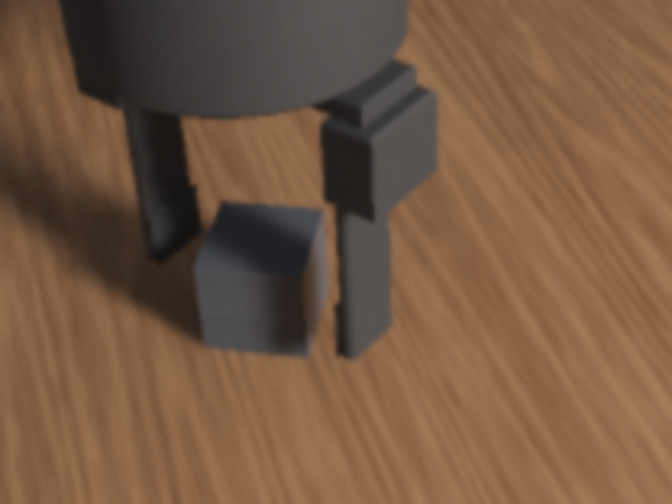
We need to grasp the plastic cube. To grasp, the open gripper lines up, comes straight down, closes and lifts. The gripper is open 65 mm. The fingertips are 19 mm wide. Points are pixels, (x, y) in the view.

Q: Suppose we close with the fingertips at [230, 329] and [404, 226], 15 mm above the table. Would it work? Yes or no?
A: No
